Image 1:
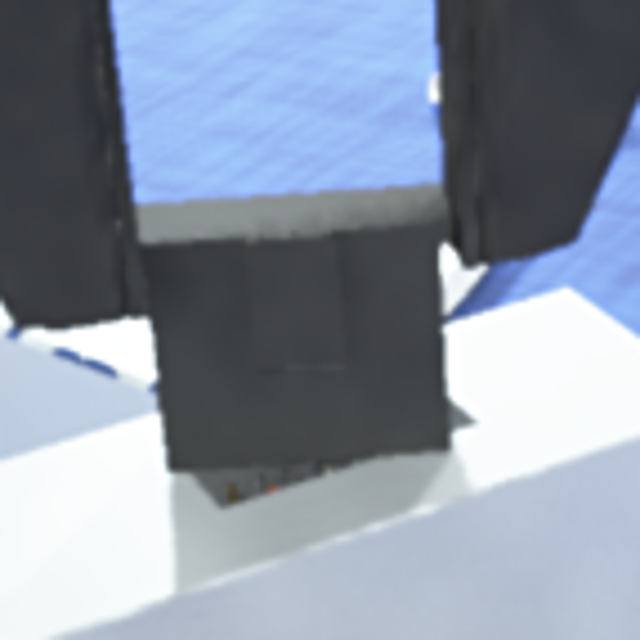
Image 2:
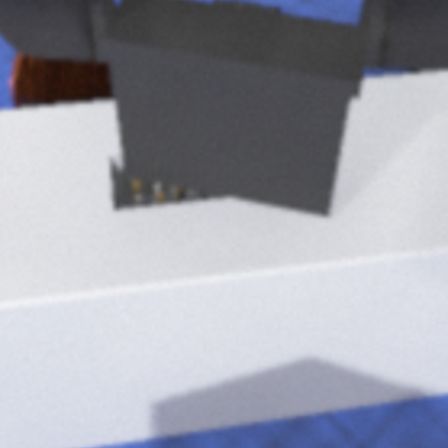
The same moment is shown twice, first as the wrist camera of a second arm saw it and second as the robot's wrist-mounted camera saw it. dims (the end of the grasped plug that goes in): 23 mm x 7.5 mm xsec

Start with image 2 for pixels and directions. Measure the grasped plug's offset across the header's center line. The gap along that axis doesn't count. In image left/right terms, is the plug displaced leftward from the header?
No

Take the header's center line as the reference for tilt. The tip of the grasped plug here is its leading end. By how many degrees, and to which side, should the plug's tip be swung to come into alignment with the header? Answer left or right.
2 degrees, left

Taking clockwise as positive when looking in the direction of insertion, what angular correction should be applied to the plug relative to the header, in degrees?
-23°

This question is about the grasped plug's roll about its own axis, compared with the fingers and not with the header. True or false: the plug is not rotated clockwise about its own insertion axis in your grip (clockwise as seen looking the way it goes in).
False
